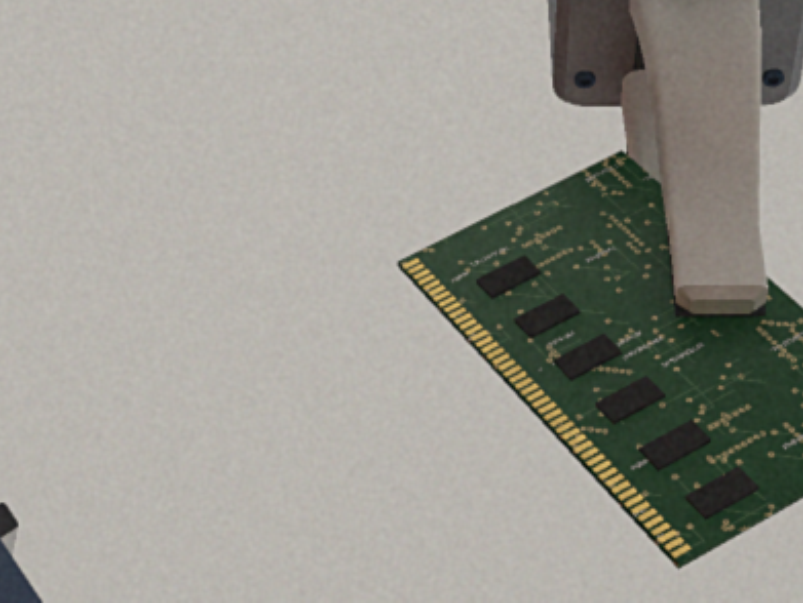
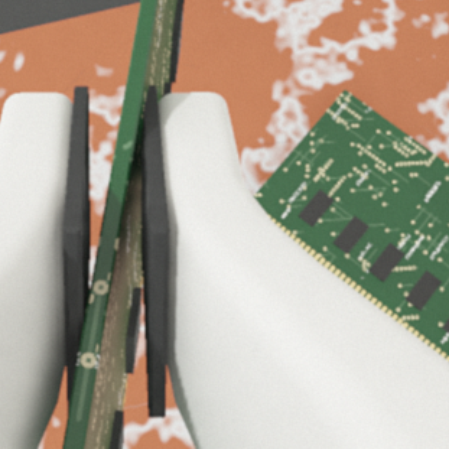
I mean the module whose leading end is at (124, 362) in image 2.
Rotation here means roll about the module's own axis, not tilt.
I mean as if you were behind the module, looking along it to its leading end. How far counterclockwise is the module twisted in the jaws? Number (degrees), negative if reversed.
-8.8
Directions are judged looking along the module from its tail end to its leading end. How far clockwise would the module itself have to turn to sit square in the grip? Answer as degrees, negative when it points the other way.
-8.8
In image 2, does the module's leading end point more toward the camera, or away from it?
Away
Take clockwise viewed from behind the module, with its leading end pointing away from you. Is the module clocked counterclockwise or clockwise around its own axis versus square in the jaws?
Clockwise
